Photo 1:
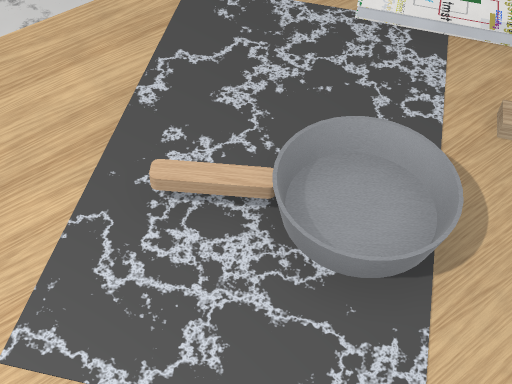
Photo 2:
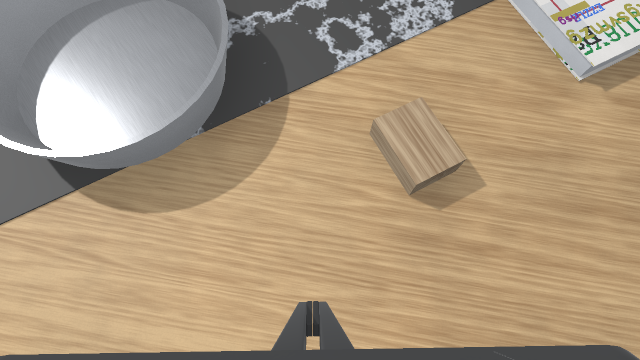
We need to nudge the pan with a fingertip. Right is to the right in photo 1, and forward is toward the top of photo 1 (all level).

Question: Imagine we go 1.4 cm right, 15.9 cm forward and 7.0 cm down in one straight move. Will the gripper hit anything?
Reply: Yes.
